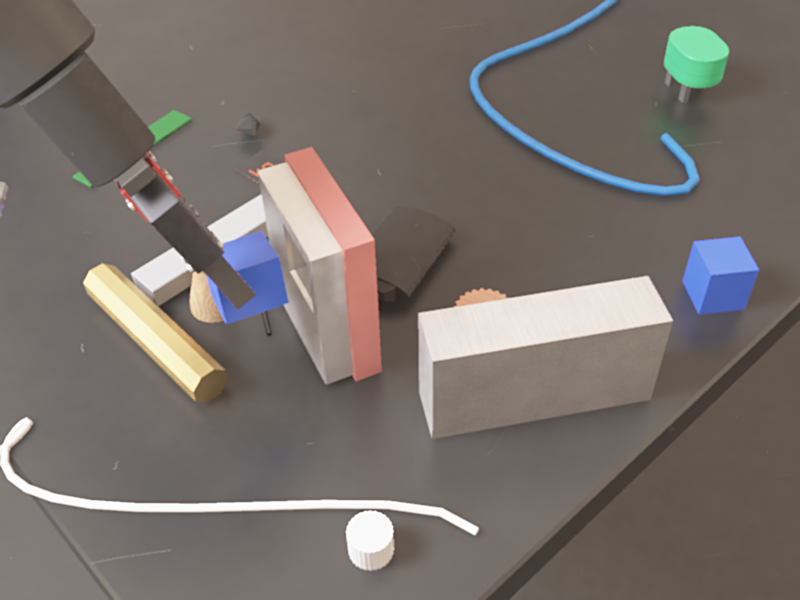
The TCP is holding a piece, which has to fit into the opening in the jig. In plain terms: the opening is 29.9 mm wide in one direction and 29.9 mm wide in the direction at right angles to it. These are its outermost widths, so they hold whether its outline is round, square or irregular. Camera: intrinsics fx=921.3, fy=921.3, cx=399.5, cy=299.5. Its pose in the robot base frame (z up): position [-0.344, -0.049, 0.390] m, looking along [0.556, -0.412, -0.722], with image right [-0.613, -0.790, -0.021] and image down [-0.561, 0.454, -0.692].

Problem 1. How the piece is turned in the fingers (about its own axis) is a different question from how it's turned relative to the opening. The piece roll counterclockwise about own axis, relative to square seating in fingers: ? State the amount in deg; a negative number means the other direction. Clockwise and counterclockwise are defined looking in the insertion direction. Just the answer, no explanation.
-13

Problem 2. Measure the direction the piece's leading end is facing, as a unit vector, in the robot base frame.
[-0.22, -0.98, 0.00]

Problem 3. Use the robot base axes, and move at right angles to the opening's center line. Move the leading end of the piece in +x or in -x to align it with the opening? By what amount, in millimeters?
1 mm +x

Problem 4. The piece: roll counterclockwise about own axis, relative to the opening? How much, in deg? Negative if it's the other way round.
10

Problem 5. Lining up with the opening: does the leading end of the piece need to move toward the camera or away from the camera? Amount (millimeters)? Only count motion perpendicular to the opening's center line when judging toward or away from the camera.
Hard to tell from this view: somewhere between 2 mm toward and 9 mm away. I'd look again from closer, or from another side.

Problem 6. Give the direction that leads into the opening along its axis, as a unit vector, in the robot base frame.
[-0.22, -0.98, 0.00]

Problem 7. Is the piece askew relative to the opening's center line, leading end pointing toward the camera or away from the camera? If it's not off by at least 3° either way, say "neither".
neither

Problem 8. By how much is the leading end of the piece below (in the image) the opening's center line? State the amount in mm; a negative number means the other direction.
-4

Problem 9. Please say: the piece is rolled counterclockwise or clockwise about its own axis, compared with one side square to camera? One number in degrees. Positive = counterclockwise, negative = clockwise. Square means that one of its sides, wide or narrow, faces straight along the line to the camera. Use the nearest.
-34
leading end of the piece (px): (275,266)
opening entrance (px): (298,268)
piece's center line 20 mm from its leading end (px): (236,279)
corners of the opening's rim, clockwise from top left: (284,227), (306,265), (311,308), (291,270)
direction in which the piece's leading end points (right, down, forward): [0.90, -0.32, 0.28]
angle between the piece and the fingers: 67°
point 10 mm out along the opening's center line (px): (279,274)
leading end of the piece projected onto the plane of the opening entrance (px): (297,259)
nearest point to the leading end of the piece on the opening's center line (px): (276,275)
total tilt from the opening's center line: 0°
